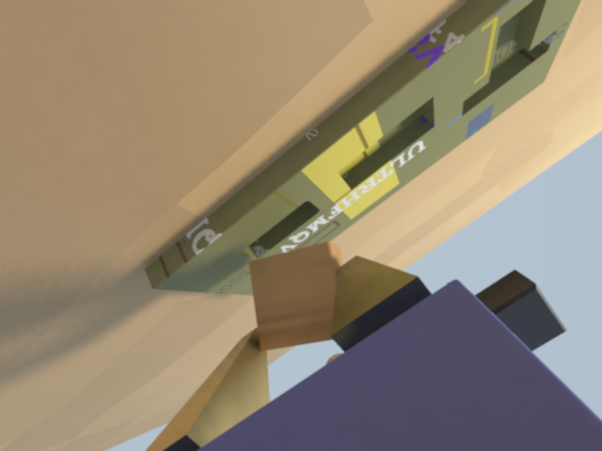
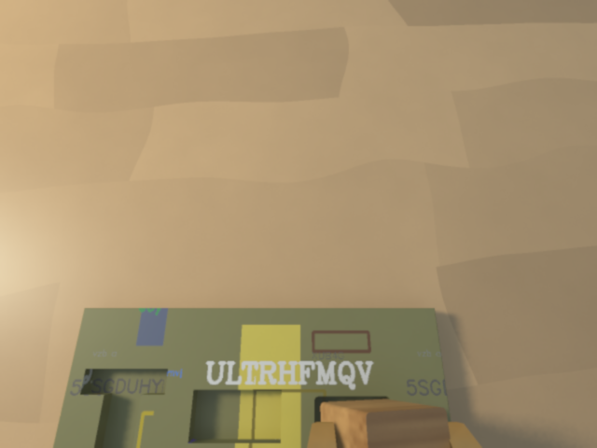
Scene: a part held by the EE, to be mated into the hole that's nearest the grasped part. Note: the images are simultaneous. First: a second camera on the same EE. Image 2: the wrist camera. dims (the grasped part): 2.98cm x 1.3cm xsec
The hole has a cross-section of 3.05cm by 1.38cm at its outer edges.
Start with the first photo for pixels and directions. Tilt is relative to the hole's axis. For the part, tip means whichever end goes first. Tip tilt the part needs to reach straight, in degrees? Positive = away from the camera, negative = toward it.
+7.4°

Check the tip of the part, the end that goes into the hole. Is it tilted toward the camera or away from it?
Toward the camera

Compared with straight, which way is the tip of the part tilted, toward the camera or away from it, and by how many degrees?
Toward the camera, 7.4°

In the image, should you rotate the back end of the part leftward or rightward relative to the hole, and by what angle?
Rightward, 21.5°

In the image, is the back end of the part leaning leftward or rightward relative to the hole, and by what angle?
Leftward, 21.5°

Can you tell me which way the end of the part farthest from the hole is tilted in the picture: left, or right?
Left
